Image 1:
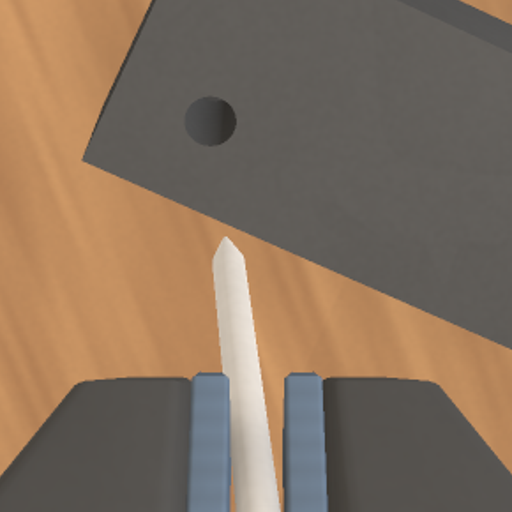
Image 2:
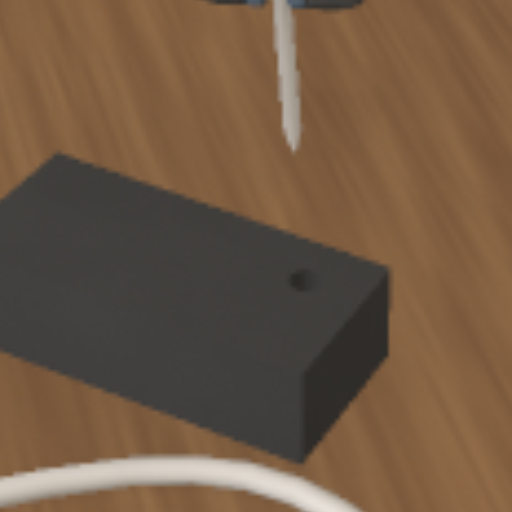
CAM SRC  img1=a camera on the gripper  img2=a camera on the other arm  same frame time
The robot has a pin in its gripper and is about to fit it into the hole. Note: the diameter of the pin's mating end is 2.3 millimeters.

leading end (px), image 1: (225, 238)
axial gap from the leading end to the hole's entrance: 20 mm
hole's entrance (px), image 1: (210, 121)
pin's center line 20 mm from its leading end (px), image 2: (283, 15)
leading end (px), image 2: (294, 152)
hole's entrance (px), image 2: (306, 280)
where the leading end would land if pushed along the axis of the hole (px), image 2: (293, 269)
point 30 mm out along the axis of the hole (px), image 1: (193, 269)
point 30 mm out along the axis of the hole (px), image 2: (308, 98)
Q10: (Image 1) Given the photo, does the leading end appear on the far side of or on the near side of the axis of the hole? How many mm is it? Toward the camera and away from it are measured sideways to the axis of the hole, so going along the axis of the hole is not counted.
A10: far side, 2 mm
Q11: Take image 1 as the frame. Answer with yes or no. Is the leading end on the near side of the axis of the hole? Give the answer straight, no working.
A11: no
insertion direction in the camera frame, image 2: [-0.10, 0.78, 0.62]
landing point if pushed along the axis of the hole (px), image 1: (231, 146)
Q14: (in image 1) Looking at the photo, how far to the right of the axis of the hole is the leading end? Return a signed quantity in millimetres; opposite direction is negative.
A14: 2
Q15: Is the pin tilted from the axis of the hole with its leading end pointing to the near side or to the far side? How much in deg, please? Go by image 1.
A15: near side, 4.7°
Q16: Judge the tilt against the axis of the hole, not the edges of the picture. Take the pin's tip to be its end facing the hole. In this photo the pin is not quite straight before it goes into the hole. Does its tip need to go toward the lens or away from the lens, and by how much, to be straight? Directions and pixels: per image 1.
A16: Away from the lens, 4.7°
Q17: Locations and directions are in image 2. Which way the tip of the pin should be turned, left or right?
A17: It should be turned to the left.
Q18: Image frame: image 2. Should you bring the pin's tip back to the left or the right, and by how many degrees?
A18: The left, 4.5°
